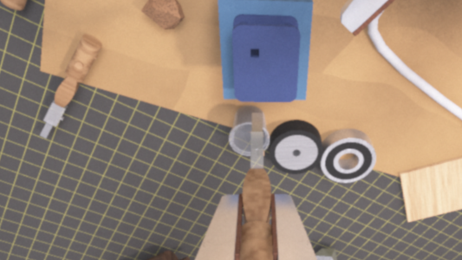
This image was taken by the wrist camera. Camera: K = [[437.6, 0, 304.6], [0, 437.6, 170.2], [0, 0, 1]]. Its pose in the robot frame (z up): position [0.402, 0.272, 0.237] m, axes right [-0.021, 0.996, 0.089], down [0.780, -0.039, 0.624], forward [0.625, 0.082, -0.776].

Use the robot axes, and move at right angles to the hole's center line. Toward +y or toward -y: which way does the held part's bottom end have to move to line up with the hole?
-y

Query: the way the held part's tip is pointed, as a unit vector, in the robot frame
[-0.16, 0.01, -0.99]

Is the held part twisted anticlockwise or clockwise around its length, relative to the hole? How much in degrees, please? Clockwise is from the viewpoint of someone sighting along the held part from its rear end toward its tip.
Can't tell exactly from this view: somewhere between 6 degrees clockwise and 24 degrees anticlockwise. I'd look again from closer, or from another side.

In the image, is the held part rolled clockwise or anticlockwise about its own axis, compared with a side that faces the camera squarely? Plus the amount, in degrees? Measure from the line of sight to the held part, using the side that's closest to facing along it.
Unclear from this view: probably between 9 degrees clockwise and 21 degrees anticlockwise. A closer look or another angle would help.

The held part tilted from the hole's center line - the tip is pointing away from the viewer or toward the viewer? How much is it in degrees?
Toward, 9 degrees

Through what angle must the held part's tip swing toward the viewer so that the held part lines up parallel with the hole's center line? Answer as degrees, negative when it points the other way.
-9

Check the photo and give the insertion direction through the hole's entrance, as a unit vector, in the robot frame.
[0.00, 0.00, -1.00]

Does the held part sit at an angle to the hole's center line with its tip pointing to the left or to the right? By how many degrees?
0 degrees

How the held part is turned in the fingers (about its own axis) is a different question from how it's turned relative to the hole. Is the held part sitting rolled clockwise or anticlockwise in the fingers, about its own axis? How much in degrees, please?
Unclear from this view: somewhere between 11 degrees clockwise and 19 degrees anticlockwise. I'd look again from closer, or from another side.
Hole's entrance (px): (254, 53)
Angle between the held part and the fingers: 20 degrees
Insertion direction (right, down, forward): [-0.09, -0.62, 0.78]
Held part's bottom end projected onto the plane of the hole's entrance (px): (256, 55)
